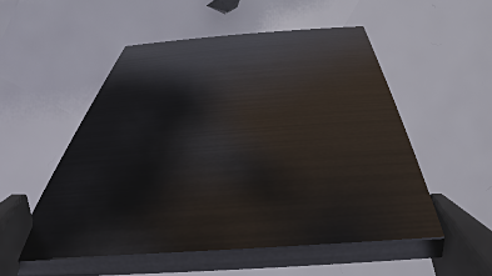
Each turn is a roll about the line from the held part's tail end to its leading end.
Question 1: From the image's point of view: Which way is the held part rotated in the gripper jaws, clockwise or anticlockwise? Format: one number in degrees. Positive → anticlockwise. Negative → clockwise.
6
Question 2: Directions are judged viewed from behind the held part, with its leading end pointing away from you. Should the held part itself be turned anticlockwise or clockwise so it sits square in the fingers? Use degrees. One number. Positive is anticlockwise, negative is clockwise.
-6
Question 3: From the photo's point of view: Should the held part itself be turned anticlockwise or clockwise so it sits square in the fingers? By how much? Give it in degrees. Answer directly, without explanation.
clockwise, 6°
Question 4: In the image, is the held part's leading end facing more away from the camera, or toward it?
away
